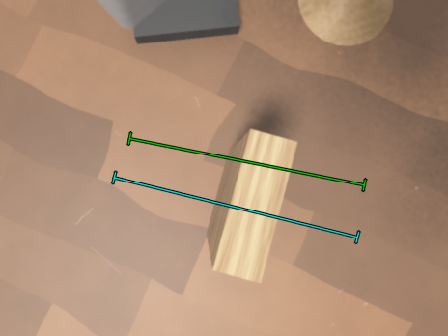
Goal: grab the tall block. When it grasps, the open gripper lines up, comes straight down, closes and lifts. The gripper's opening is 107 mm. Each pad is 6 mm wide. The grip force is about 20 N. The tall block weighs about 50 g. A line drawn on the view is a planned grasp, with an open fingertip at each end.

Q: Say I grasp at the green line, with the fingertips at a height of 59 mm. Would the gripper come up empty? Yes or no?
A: No
